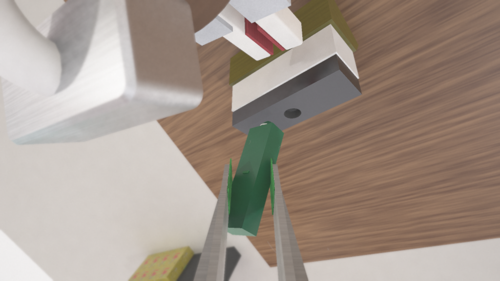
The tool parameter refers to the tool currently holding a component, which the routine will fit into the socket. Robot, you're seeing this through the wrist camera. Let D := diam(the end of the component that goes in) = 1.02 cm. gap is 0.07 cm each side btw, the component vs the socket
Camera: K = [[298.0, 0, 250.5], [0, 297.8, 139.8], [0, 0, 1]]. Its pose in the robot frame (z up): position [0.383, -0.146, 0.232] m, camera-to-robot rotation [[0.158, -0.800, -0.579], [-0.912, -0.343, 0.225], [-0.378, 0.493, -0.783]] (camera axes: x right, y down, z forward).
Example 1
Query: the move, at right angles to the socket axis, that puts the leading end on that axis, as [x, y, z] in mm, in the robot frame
[-0.2, -14.9, -7.5]
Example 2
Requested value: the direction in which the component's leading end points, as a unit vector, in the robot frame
[0.42, 0.15, -0.89]
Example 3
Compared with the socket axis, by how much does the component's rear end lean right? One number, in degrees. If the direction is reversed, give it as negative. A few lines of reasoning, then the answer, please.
Leading end at (268, 123)
50 mm back along its center line: (248, 193)
If it were straight, that would be at (271, 196)
The difference has a component of 23.4 px left
At about 1.77 px/mm, that's 23.4 / 1.77 = 13.2 mm
Its rear end leans asin(13.2 / 50) = 15° that way, so its leading end points right
So: -15
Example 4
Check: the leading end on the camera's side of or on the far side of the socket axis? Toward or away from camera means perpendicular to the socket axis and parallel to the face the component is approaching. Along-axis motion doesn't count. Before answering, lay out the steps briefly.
Leading end at (268, 123), socket at (292, 113)
Gap along the axis ≈ 9.9 mm
Pushed straight in, it lands at (268, 110)
Its miss has a component of 4.4 px towards the camera
Scale that way ≈ 0.88 px/mm
Offset = 4.4 / 0.88 = 5.0 mm
So: Camera's side
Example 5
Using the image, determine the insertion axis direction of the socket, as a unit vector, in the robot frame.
[0.39, 0.41, -0.83]
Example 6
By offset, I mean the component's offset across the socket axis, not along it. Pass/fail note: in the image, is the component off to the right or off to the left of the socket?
Off to the left
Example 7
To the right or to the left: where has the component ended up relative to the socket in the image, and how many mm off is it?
To the left, 15.9 mm
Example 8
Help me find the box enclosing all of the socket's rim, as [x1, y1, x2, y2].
[283, 108, 301, 118]
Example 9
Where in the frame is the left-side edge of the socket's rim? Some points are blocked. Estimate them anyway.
(283, 114)
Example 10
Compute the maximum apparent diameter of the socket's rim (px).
17
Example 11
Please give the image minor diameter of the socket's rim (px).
10
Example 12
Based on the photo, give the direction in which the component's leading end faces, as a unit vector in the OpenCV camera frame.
[0.27, -0.83, 0.49]
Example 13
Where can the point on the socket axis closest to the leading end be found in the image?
(293, 125)
